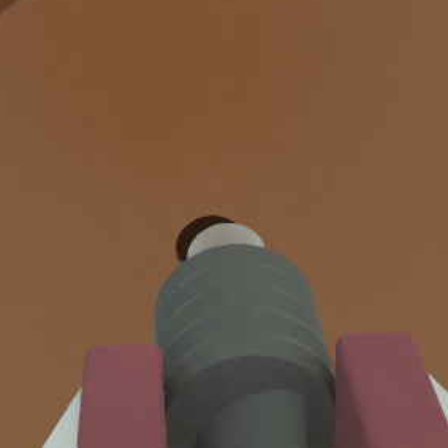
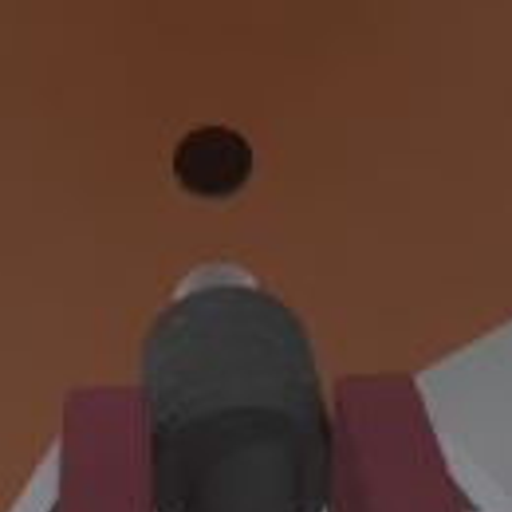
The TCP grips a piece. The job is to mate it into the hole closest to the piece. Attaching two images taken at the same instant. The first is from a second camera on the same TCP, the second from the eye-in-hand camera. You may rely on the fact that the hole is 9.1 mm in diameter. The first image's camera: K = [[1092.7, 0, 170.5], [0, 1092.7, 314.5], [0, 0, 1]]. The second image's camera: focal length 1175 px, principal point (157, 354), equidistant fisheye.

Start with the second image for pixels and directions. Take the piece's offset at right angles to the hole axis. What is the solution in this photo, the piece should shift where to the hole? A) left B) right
B
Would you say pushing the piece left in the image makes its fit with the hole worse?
Yes
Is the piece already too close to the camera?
No
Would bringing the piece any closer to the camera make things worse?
No
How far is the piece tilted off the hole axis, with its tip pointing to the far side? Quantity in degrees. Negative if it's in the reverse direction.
1
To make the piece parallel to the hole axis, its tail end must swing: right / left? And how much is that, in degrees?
Left, 2°
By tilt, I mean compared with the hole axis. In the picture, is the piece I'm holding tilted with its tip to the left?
Yes
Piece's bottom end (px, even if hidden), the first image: (226, 257)
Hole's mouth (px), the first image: (211, 248)
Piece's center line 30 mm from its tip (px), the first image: (249, 419)
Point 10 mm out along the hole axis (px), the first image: (217, 285)
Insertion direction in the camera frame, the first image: [-0.05, -0.50, 0.87]
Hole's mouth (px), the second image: (213, 163)
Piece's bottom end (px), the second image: (217, 299)
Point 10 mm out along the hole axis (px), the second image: (216, 199)
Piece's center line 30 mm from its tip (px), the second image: (241, 473)
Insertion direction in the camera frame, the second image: [0.00, -0.52, 0.85]
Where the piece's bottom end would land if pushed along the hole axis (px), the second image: (210, 224)
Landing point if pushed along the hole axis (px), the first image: (213, 192)
